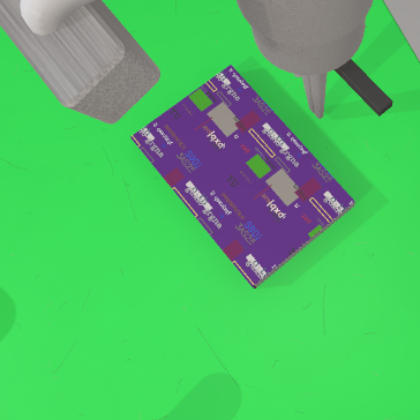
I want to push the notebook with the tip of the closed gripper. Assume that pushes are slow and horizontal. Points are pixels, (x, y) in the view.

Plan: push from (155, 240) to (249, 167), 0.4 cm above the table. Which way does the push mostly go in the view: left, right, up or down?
right

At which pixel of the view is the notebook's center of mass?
(242, 171)

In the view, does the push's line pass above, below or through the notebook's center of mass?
Through it

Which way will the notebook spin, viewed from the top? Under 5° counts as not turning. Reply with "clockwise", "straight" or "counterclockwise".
straight
